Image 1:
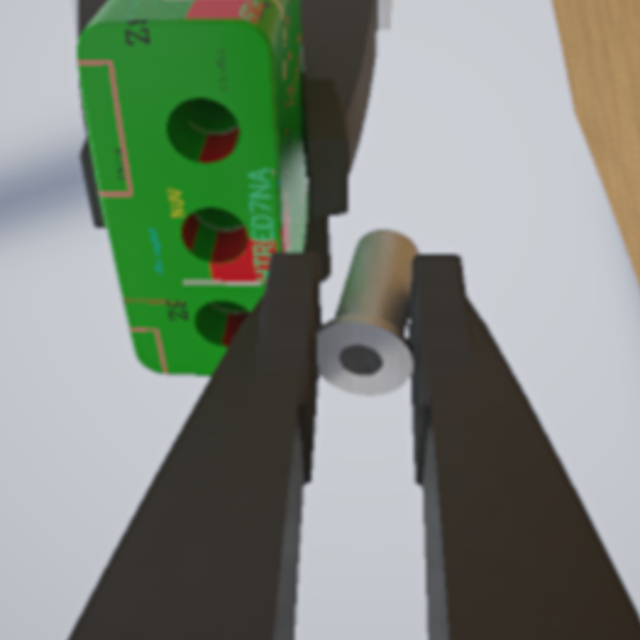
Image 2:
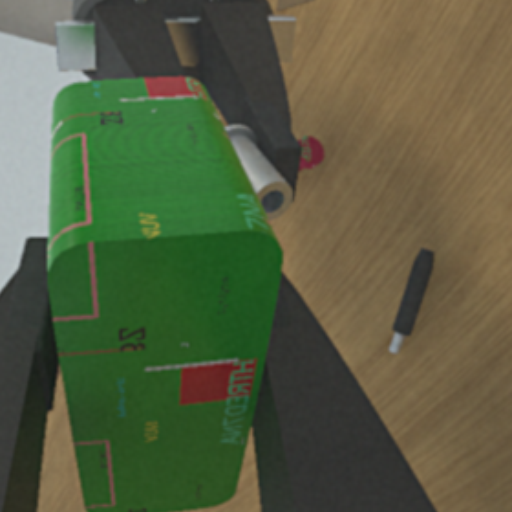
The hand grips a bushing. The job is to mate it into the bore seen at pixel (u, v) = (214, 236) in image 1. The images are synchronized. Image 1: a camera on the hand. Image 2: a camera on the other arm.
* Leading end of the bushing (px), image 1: (387, 255)
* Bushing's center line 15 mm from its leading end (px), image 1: (374, 305)
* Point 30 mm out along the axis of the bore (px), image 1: (188, 338)
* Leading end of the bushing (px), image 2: (272, 201)
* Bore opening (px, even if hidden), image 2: (150, 223)
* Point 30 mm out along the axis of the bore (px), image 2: (138, 164)
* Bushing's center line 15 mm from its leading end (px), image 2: (250, 173)
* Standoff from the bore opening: 4 mm
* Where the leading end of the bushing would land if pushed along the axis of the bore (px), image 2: (276, 209)
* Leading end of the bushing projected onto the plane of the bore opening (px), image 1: (386, 244)
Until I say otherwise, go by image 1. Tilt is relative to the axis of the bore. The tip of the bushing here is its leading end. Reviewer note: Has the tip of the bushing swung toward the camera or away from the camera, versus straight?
The tip has swung 2.1° toward the camera.
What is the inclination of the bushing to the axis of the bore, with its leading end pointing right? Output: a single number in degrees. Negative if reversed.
9.5
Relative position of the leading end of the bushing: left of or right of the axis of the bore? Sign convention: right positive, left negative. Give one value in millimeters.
34
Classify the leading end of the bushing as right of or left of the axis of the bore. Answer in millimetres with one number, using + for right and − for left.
34
